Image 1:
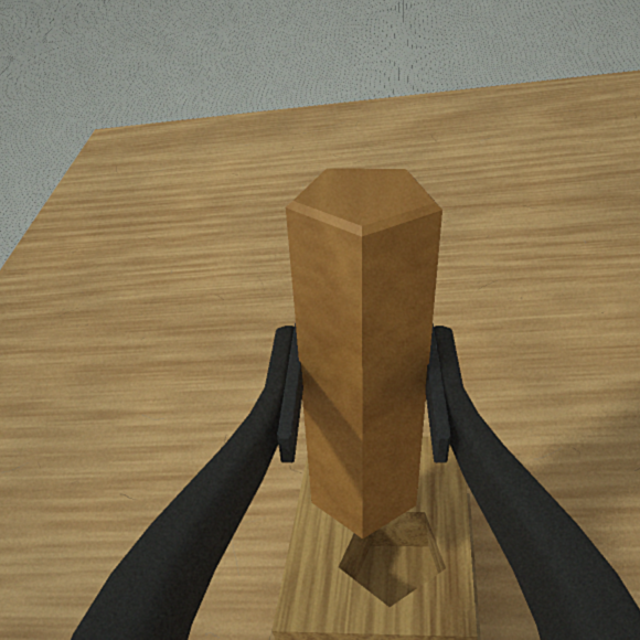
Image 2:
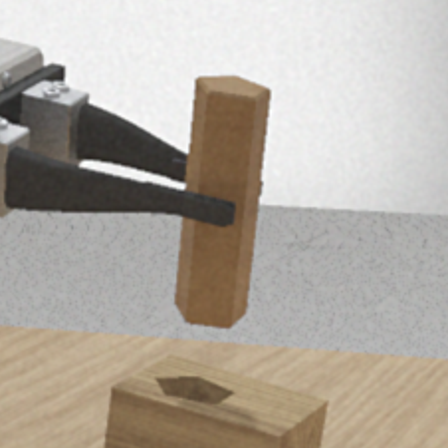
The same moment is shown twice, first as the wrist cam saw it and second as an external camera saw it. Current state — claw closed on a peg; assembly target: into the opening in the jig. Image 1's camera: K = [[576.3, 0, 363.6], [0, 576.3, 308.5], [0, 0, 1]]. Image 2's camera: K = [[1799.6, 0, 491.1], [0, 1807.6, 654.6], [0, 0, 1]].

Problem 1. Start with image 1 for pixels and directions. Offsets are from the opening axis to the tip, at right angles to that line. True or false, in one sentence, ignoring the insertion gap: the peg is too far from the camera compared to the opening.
True, it is too far from the camera.

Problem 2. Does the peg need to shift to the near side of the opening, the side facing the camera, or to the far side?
near

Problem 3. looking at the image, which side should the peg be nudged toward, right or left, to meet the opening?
right

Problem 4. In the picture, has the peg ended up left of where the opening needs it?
Yes

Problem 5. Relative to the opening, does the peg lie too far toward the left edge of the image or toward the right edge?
It lies too far toward the left edge.

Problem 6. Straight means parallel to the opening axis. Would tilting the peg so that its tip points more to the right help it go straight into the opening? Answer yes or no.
yes

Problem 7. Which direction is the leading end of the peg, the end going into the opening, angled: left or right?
left

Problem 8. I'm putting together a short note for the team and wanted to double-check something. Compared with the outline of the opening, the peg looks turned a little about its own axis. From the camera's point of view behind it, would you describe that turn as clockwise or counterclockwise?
Counterclockwise

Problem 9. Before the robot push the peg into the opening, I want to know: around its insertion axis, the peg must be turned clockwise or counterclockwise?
Clockwise

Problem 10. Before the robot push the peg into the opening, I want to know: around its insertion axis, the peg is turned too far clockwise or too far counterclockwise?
Too far counterclockwise
